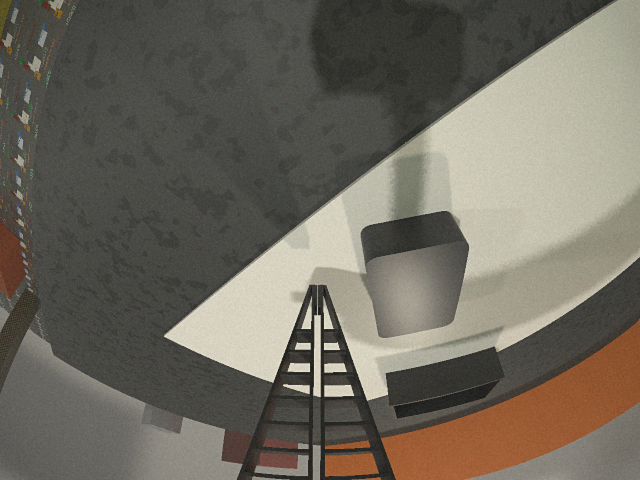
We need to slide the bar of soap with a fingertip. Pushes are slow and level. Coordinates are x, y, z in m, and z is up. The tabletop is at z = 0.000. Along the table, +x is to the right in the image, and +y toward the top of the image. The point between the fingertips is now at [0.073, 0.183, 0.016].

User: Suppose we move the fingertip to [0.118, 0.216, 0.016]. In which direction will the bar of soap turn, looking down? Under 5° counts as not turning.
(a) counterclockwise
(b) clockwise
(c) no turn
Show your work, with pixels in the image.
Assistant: The push goes from [317, 289] to [408, 247].
In the image, it goes mostly right.
The center of mass is at [413, 283]. Projected to the push's height, it's at [415, 288].
The push's line passes above the center of mass.
Pushing right, above the center of mass, turns it clockwise.
Answer: b

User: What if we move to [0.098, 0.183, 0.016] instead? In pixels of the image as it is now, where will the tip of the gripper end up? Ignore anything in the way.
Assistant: [362, 289]

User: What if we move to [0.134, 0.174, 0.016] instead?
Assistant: [416, 297]

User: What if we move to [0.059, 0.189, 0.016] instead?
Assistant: [291, 283]
